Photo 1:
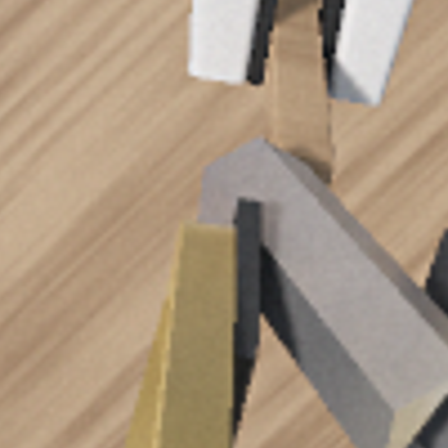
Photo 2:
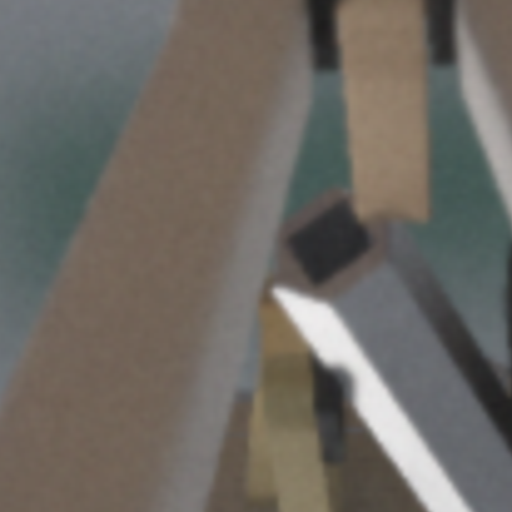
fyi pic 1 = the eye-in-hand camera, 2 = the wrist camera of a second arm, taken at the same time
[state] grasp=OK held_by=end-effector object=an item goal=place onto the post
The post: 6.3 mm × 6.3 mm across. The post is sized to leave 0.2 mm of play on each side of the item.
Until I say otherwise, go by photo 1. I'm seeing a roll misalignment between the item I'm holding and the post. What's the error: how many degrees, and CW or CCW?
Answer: 28° CW

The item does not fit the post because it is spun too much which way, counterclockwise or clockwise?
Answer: clockwise

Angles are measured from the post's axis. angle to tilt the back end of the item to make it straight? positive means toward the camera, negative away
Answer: -4°

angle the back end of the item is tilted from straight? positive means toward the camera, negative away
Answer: +4°

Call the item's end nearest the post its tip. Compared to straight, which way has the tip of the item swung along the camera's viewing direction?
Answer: Away from the camera

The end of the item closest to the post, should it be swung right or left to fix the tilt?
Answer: It should be swung right.

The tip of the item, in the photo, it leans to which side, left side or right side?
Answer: left

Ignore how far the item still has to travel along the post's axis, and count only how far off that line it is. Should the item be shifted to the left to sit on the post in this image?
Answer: No

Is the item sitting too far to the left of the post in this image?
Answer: Yes

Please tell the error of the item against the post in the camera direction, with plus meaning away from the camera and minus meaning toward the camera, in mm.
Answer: -2.8 mm

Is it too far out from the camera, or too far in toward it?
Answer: Too far in toward the camera, 2.8 mm.

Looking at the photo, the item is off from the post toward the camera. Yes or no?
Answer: Yes
